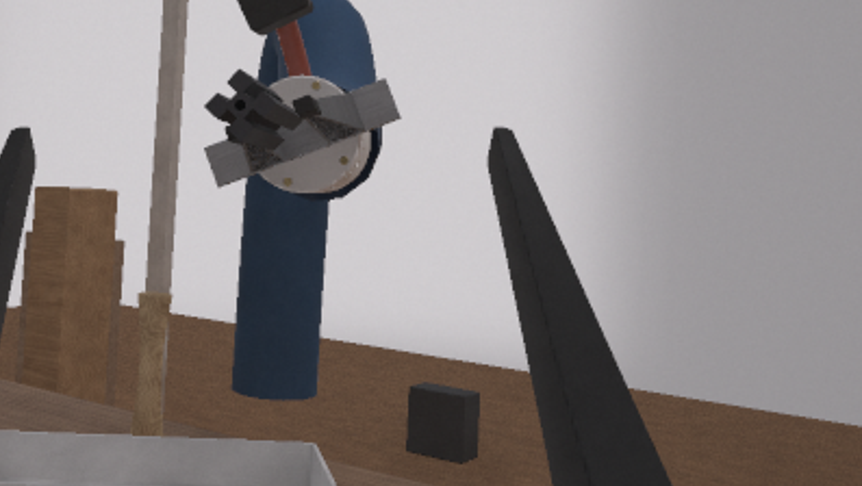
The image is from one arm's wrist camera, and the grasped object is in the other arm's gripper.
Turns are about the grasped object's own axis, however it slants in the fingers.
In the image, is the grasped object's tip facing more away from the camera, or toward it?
Toward
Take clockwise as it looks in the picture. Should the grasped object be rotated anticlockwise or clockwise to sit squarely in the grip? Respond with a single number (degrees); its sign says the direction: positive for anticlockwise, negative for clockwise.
-26
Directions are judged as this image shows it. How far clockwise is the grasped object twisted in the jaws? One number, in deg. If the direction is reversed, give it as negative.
-26
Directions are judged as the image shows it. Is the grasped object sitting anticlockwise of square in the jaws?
Yes
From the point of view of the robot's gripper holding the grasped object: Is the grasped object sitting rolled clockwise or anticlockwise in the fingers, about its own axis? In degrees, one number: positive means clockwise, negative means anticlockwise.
+26
